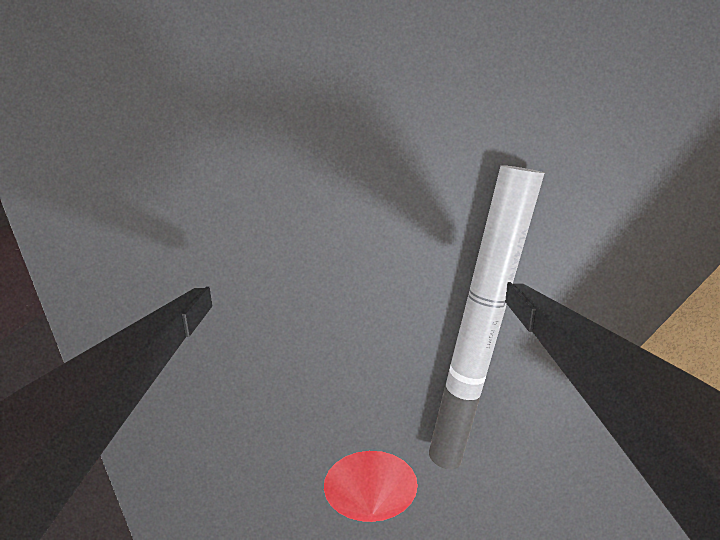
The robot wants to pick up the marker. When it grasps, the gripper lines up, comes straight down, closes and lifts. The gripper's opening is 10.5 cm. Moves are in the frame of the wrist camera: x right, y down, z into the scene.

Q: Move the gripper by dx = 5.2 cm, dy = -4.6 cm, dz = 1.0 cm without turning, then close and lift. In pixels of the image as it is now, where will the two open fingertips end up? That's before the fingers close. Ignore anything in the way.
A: (356, 173) and (632, 169)

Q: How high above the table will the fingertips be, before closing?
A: 0.7 cm

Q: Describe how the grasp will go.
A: It's held firmly, and lifts cleanly.

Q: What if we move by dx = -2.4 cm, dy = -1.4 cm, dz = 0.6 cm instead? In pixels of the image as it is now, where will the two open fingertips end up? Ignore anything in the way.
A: (152, 257) and (436, 253)

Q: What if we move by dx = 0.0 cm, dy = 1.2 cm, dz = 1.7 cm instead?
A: (226, 324) and (491, 320)

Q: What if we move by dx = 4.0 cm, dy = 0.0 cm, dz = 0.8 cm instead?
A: (325, 294) and (604, 290)
